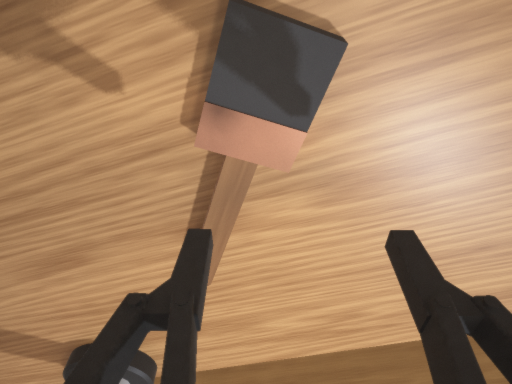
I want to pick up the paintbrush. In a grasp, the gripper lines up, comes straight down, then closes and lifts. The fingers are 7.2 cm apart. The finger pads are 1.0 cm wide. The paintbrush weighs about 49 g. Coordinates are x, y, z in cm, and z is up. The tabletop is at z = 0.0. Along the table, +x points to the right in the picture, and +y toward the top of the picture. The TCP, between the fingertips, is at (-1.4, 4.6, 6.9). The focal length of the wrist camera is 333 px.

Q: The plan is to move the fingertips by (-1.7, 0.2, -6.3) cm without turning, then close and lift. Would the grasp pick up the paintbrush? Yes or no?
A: Yes

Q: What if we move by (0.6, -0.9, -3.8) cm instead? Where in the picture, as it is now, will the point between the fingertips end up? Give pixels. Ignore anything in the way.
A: (303, 198)

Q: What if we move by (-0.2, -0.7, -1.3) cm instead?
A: (292, 228)

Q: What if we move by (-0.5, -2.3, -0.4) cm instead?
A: (283, 267)
